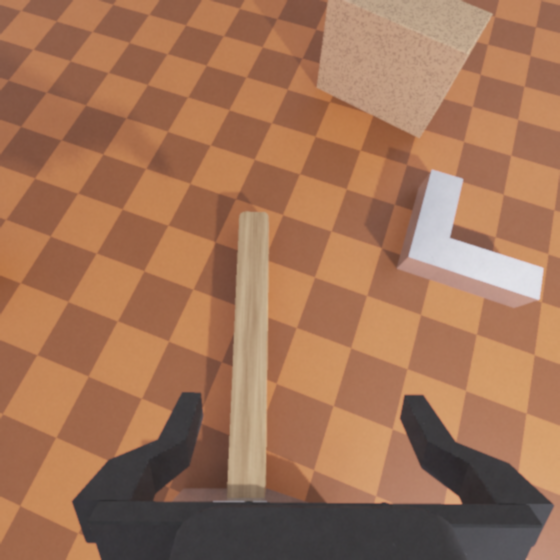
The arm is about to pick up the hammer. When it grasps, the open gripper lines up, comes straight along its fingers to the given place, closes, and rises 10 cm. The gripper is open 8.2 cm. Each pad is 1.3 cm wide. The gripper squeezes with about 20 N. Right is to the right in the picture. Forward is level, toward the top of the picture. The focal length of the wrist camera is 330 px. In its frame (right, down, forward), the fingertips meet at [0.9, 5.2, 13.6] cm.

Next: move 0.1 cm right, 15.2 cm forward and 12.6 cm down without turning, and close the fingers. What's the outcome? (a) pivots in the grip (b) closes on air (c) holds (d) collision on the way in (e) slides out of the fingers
d

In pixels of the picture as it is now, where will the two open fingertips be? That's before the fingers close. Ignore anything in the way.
[245, 219] and [335, 219]
